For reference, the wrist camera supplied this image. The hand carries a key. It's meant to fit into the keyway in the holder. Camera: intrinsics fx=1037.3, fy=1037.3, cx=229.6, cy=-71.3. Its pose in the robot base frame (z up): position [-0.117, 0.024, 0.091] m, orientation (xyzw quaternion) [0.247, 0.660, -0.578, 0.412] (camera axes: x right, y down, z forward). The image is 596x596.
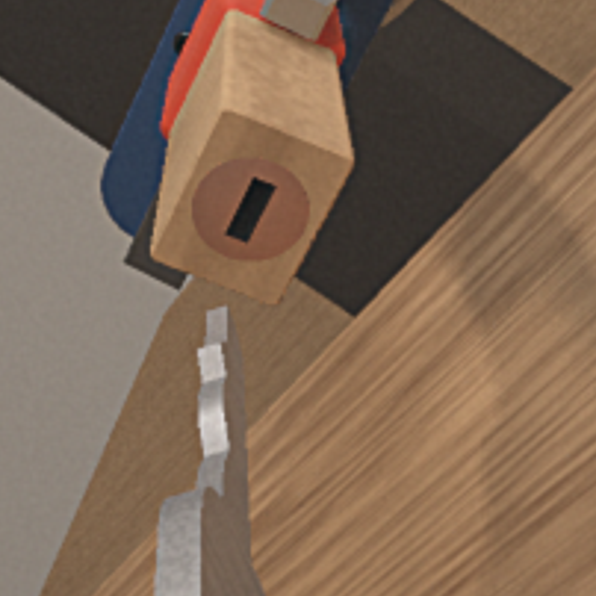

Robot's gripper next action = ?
Tilt the key's back end 2.4° left, pivoting on its tip. Turn it 43.4° clockwise, as seen from its back end. Move the key 3.0 mm right and 7.4 mm closer to the camera. Then push it straight in.
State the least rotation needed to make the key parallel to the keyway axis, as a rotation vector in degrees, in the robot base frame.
[3, 0, 0]
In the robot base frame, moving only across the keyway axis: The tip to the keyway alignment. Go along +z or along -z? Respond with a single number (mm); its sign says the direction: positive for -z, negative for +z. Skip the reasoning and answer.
-1.3
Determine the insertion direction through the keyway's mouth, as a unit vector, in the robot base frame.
[0.00, -0.99, 0.15]
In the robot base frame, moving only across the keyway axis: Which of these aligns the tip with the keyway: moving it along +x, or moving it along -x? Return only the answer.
-x
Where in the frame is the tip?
(220, 317)
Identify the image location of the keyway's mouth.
(250, 210)
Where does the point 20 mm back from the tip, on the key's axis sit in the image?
(222, 463)
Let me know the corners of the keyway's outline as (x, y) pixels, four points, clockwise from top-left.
(253, 176), (277, 185), (247, 243), (223, 234)
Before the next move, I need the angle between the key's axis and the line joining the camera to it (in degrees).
38.8
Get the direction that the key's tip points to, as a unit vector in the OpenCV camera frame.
[-0.02, -0.31, 0.95]
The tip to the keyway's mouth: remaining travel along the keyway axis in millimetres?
9.6 mm
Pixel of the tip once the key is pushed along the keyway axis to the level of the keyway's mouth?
(223, 264)
